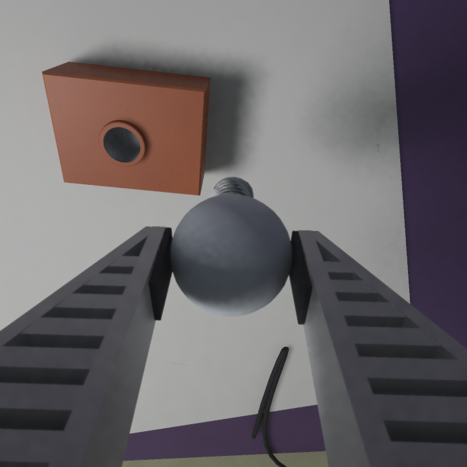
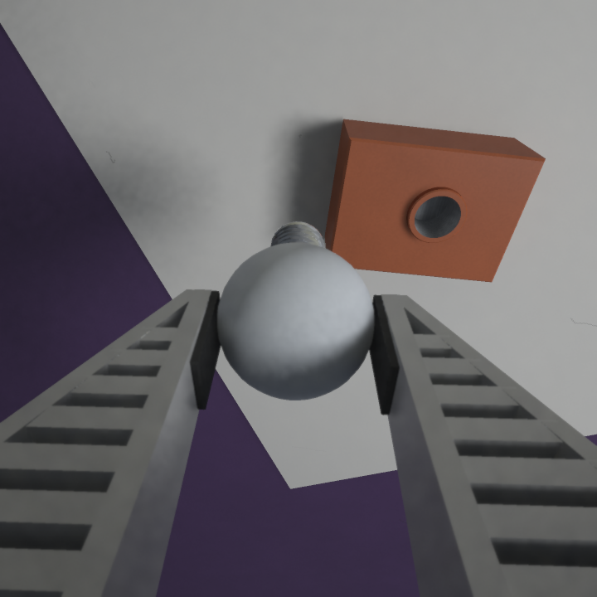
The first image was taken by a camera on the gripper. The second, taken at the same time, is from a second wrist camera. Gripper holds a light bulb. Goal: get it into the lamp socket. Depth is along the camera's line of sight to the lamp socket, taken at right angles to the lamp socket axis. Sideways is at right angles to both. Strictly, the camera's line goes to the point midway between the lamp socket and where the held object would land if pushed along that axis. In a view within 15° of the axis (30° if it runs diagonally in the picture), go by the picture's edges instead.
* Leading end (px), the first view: [232, 194]
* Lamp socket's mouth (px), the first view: [121, 145]
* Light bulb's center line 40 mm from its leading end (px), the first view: [230, 275]
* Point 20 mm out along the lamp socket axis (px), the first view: [105, 165]
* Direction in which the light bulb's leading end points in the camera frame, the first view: [0.02, -0.57, 0.82]
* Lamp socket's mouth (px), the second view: [437, 217]
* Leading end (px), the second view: [297, 244]
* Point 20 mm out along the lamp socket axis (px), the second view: [455, 247]
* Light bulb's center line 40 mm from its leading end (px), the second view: [294, 347]
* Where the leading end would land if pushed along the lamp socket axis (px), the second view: [298, 200]
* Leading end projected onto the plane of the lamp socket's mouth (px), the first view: [233, 159]
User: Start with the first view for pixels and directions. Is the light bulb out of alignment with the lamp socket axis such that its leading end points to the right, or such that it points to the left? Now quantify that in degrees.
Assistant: 0 degrees
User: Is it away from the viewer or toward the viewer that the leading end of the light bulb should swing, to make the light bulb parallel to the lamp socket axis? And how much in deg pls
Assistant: 0 degrees
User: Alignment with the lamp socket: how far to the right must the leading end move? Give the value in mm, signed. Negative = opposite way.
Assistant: -43
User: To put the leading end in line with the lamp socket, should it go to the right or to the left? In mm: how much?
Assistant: Left, 43 mm
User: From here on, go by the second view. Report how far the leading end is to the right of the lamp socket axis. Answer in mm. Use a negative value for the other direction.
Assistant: -40
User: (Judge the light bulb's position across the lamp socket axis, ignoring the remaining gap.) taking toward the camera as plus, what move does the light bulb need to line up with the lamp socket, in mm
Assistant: -21 mm
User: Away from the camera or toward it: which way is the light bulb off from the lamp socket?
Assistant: toward
